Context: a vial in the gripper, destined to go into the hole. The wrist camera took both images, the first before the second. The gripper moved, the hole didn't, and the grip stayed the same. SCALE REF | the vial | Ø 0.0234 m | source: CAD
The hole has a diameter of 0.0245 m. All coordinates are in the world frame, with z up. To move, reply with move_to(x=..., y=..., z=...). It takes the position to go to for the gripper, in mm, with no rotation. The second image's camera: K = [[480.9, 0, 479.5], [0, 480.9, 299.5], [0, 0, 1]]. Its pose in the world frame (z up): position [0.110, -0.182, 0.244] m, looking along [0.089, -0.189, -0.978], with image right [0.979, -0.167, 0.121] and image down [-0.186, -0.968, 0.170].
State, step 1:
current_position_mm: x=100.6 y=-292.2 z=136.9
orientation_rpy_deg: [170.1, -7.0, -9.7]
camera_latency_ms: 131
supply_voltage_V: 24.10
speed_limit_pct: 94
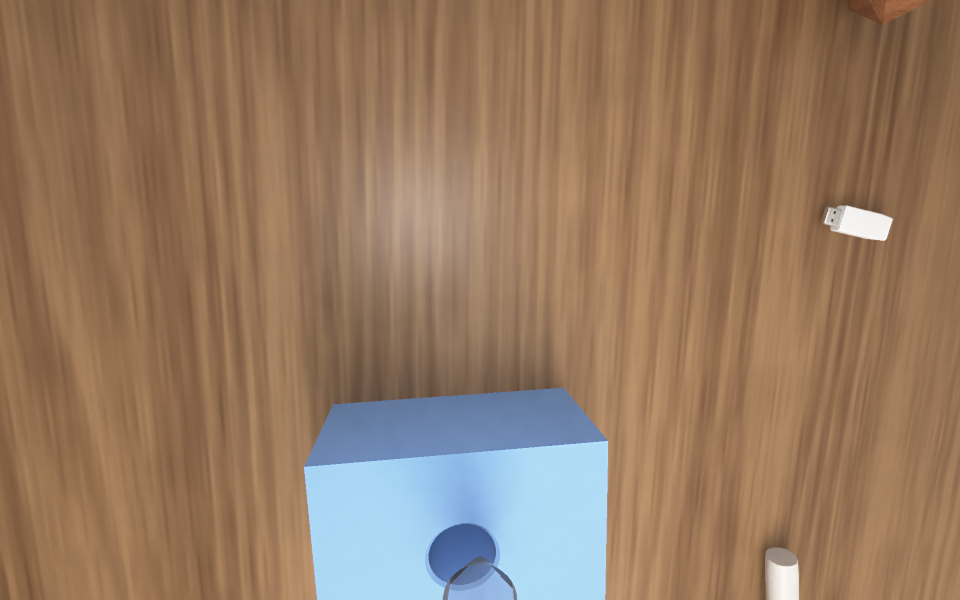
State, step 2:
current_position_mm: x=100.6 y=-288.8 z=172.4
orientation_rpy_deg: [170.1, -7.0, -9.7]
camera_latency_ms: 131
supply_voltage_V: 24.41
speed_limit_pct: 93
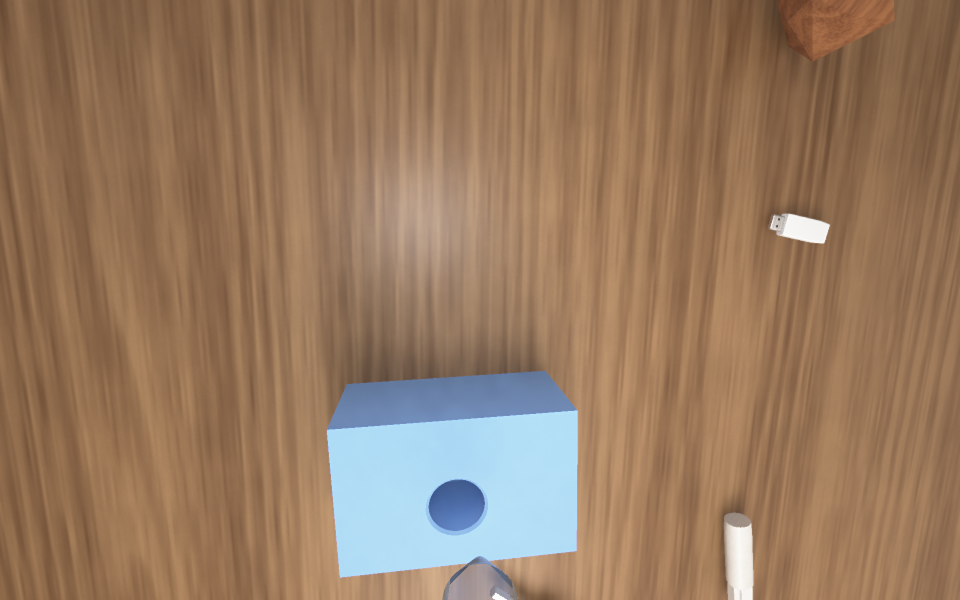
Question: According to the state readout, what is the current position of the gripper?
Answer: x=100.6 y=-288.8 z=172.4
